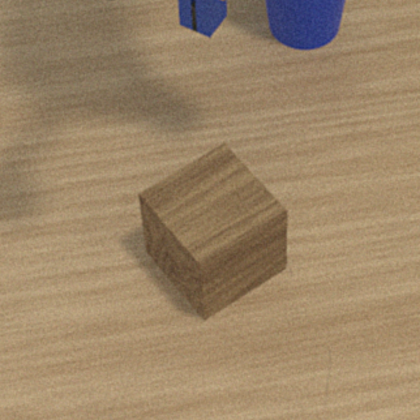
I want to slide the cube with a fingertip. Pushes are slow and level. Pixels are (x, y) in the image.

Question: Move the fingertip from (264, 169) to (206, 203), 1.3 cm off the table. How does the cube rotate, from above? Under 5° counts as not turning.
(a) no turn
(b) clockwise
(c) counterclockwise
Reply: c
